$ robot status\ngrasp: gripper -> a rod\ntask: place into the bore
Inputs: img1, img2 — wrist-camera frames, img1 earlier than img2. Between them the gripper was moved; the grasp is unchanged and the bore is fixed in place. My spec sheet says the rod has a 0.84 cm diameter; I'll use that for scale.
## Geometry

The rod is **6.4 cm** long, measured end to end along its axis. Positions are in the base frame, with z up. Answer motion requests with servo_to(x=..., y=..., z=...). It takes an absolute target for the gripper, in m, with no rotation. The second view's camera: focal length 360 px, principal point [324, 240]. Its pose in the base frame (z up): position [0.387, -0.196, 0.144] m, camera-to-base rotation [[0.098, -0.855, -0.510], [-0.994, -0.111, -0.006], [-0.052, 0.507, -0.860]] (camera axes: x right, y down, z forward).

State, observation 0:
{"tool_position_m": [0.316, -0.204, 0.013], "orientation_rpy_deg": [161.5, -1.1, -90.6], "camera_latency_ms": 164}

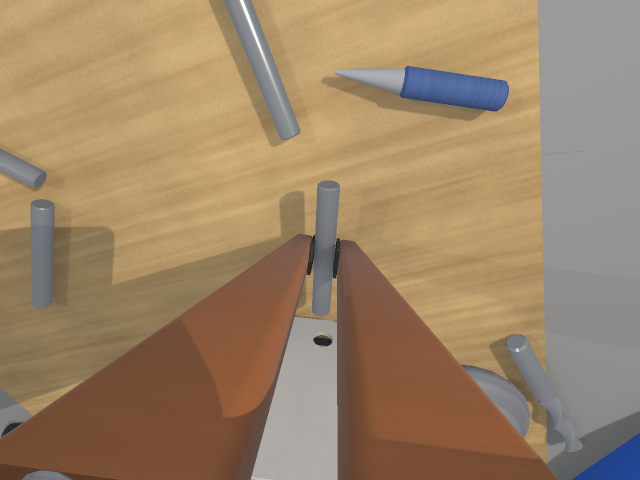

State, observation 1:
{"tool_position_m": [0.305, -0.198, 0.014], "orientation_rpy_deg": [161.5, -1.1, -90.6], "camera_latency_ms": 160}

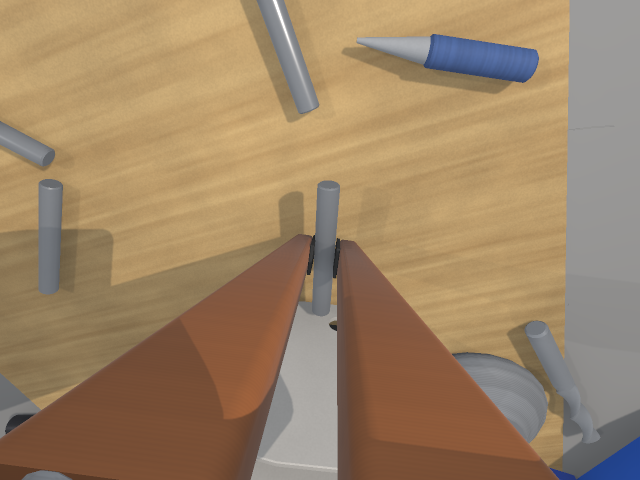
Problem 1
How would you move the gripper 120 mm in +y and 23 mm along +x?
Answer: servo_to(x=0.328, y=-0.078, z=0.014)
